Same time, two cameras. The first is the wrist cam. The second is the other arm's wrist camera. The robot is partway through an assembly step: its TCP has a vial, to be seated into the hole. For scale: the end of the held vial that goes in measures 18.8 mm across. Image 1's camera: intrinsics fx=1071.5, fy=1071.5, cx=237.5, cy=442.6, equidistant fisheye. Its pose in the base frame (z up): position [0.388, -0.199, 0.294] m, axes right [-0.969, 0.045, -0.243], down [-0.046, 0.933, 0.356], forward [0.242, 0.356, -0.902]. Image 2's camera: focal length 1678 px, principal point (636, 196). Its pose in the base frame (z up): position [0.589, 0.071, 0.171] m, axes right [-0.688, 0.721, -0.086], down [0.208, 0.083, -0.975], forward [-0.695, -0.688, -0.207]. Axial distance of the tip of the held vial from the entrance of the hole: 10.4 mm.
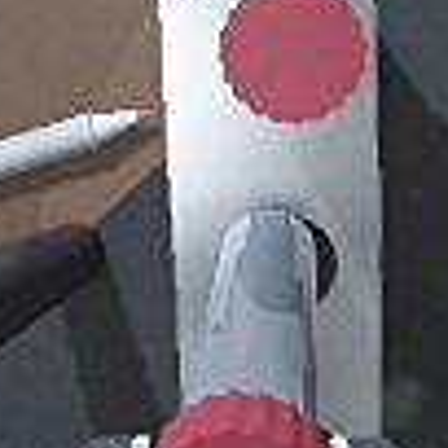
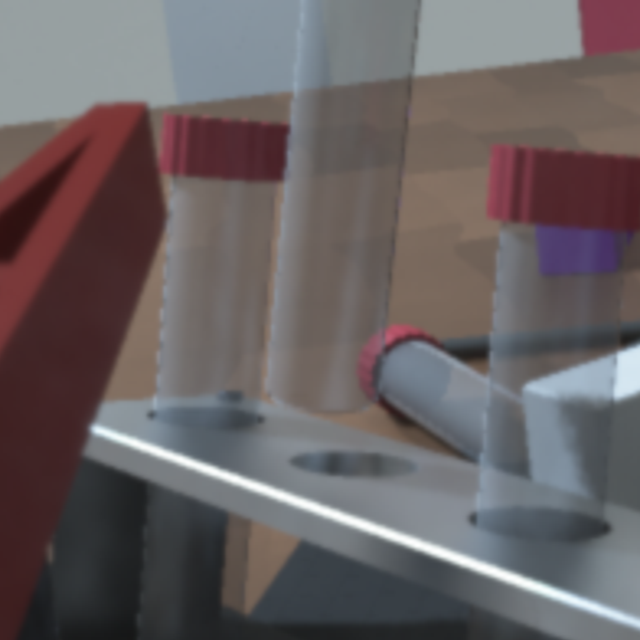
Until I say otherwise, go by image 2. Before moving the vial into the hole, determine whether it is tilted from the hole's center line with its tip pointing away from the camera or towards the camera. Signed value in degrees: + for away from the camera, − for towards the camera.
8.3
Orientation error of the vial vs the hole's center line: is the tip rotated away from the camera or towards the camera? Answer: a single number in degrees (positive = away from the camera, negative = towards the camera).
8.3
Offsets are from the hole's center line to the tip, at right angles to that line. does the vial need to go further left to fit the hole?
no
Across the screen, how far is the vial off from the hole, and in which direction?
6 mm to the left
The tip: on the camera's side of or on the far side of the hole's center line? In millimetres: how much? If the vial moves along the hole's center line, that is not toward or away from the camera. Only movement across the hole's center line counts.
Far side, 2 mm
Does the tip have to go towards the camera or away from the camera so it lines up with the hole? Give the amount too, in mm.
Towards, 2 mm
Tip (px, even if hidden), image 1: (269, 252)
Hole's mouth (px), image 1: (287, 265)
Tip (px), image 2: (322, 398)
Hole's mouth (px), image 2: (354, 464)
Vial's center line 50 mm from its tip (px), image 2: (351, 102)
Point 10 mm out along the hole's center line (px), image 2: (359, 404)
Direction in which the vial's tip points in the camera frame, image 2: [-0.13, 0.98, 0.17]
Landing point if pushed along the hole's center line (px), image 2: (317, 460)
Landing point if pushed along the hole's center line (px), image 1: (267, 243)
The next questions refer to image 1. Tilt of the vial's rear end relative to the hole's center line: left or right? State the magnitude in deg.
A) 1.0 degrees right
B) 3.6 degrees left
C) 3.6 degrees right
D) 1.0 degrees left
B
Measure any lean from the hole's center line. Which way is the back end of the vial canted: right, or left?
It's canted left.
